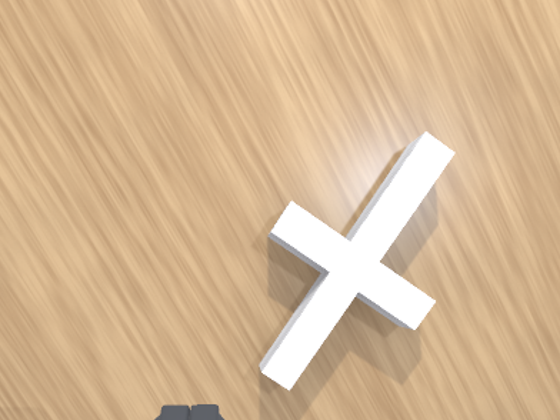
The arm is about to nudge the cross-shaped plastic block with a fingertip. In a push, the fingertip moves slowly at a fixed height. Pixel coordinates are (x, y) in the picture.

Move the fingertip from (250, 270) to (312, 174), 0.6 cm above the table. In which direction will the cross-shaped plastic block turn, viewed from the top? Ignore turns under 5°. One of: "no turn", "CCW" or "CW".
CW

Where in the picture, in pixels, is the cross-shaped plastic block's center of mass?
(348, 267)

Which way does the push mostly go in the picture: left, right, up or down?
up
